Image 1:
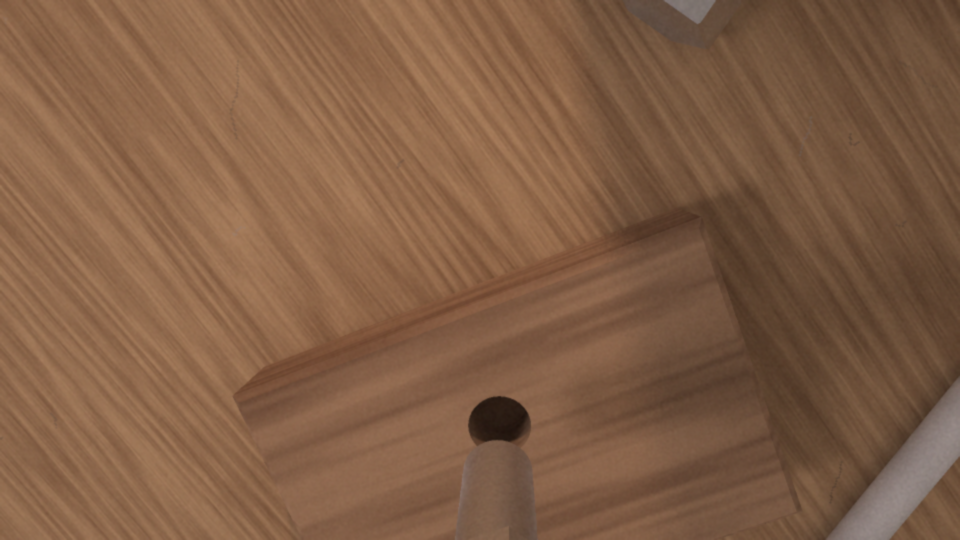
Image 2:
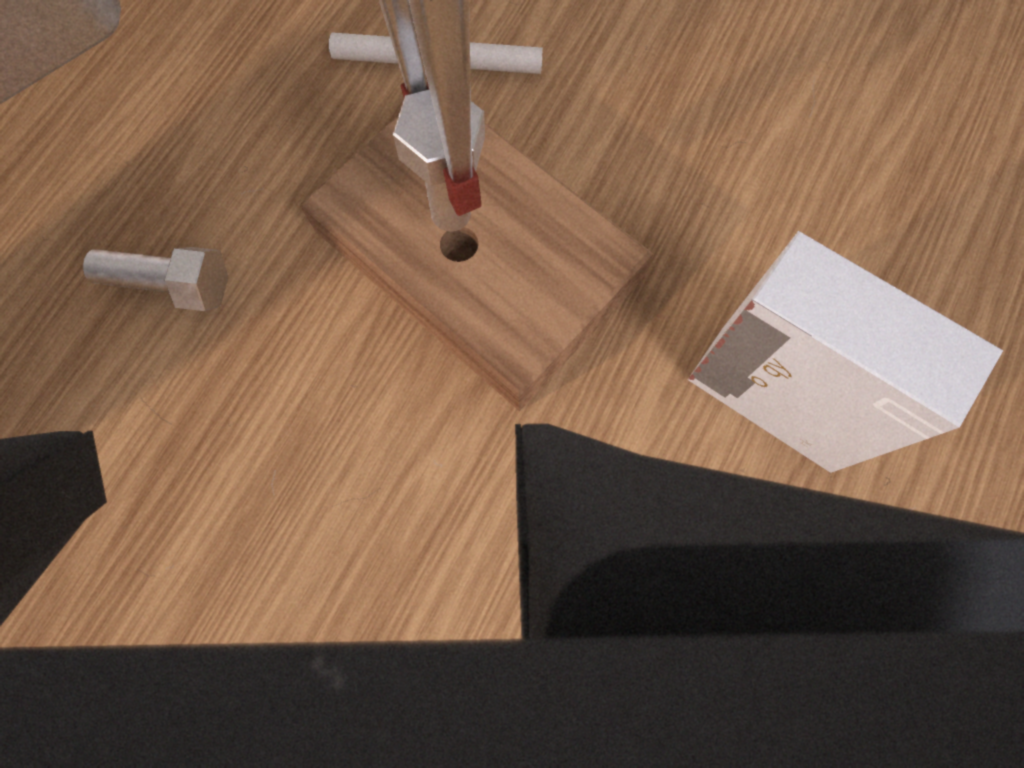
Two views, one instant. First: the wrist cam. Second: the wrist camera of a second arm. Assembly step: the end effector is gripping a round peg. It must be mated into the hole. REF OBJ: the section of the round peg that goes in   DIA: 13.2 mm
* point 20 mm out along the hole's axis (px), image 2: (453, 216)
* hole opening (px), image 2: (459, 244)
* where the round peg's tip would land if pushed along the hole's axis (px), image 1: (498, 422)
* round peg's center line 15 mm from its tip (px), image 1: (496, 514)
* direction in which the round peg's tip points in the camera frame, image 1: [0.04, -0.22, 0.97]
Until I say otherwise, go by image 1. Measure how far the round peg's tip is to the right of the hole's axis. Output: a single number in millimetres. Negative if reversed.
-0.2
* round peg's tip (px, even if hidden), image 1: (497, 468)
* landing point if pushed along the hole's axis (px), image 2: (457, 245)
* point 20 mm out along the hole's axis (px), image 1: (498, 468)
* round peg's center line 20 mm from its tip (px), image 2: (446, 181)
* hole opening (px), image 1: (499, 426)
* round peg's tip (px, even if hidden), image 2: (451, 215)
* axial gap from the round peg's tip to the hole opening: 21.3 mm
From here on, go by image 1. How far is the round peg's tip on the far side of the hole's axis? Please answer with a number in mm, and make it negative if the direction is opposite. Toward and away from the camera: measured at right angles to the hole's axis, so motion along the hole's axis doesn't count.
-0.7
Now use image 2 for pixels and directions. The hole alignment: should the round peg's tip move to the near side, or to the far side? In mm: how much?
0.4 mm to the far side
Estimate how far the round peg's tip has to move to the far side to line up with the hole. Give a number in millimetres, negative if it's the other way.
0.4
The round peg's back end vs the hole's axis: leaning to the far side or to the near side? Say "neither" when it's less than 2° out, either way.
neither
